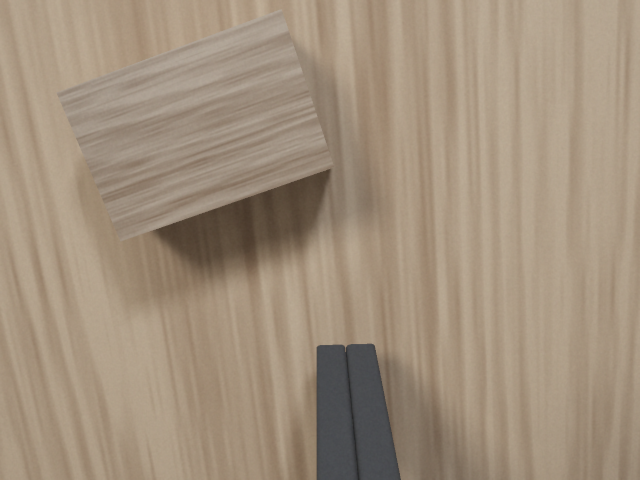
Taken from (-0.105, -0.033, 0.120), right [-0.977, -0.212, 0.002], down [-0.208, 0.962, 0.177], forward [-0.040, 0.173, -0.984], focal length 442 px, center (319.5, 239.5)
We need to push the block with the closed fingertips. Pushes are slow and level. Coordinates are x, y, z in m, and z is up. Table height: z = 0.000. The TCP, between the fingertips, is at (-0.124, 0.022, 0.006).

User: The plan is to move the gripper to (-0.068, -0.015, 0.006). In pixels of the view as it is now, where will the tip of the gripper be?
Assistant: (166, 197)

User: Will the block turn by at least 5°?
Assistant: Yes
